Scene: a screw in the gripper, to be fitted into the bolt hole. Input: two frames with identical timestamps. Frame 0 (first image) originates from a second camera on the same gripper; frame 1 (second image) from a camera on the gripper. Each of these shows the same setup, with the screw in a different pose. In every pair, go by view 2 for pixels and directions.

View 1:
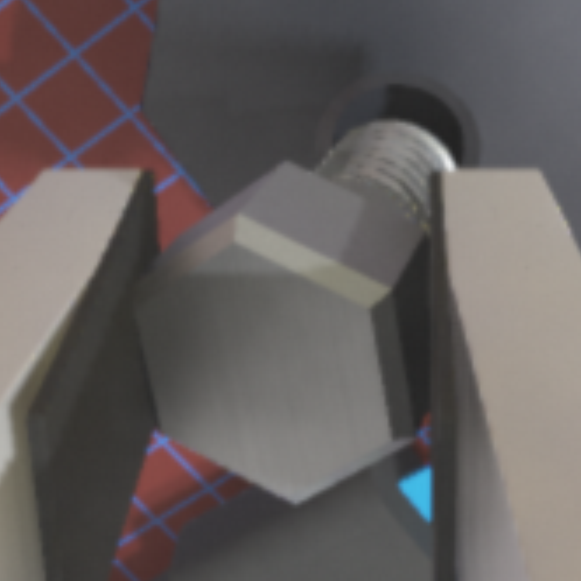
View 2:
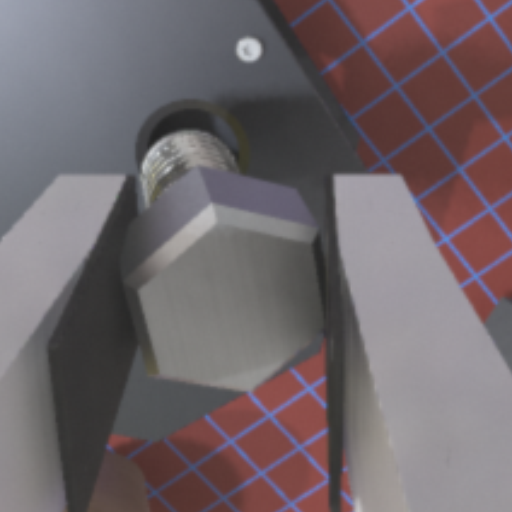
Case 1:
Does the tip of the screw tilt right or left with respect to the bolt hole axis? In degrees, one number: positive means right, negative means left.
-14
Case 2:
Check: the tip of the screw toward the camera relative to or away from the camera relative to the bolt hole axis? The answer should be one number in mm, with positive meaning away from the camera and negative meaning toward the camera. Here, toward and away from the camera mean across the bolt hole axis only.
0
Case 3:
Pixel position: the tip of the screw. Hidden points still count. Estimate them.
[187, 172]

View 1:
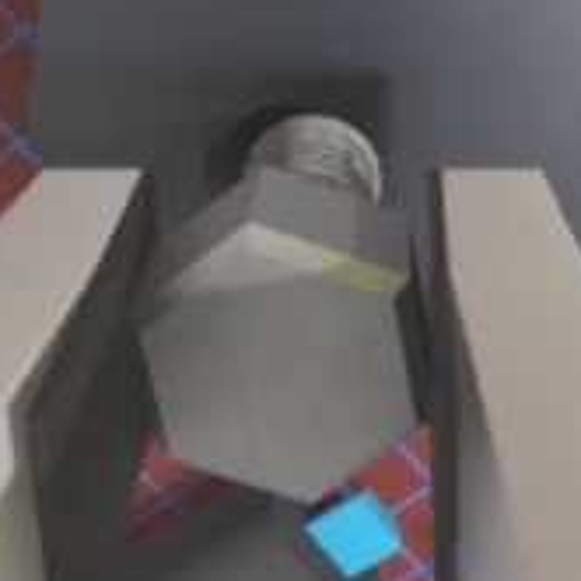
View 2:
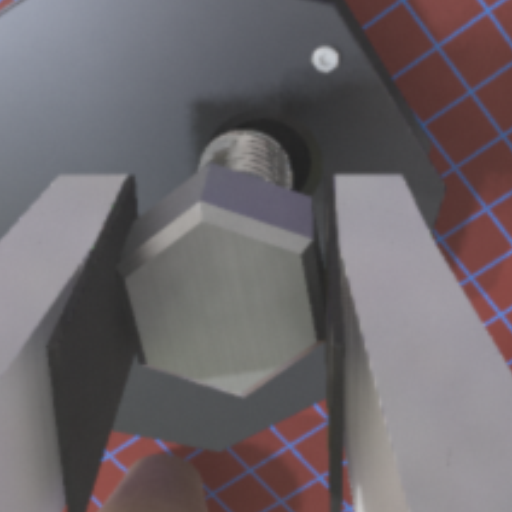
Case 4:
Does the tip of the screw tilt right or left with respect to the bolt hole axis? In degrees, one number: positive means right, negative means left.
0
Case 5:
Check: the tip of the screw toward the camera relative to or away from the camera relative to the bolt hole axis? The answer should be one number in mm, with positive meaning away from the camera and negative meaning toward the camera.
1
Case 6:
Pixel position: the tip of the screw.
[245, 171]

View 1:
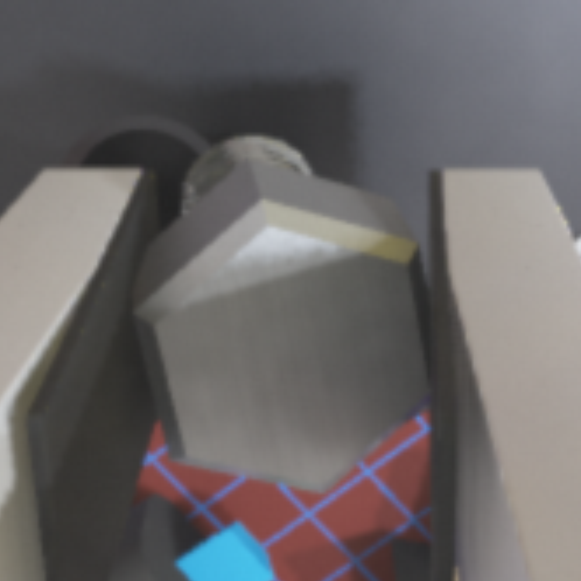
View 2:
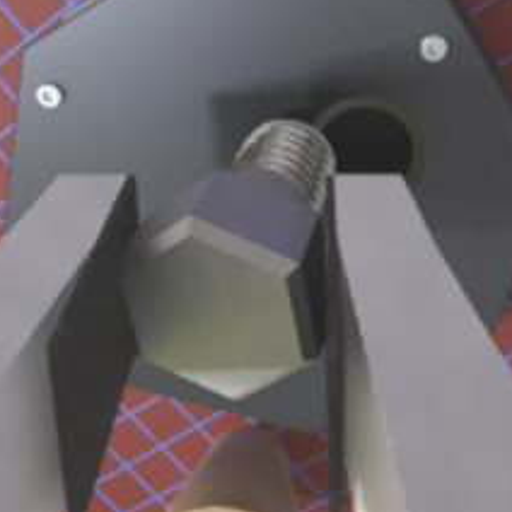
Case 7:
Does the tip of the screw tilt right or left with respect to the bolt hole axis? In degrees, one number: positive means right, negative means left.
7
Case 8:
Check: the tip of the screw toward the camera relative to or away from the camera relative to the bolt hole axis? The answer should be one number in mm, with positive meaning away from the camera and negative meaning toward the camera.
2
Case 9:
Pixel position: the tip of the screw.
[290, 159]

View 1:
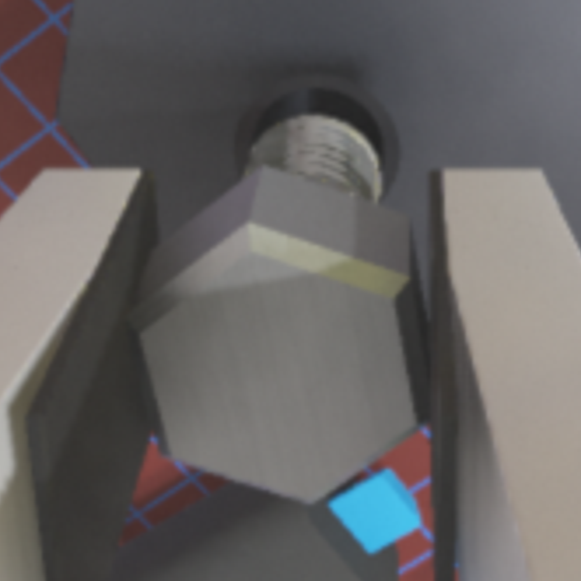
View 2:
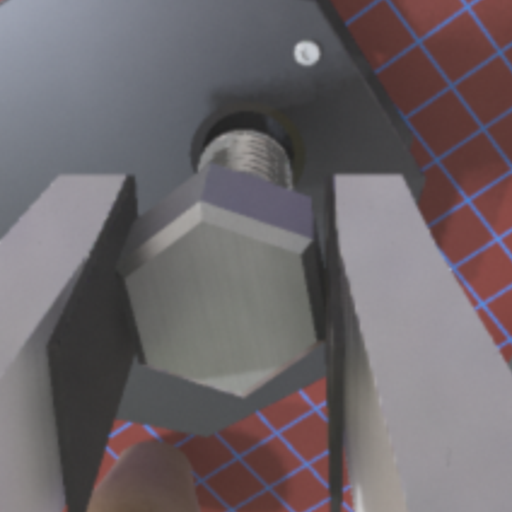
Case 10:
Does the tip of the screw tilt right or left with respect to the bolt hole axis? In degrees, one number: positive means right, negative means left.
0
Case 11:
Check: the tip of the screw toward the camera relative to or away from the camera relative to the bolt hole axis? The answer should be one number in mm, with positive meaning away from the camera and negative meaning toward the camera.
0
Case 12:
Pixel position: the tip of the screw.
[245, 171]
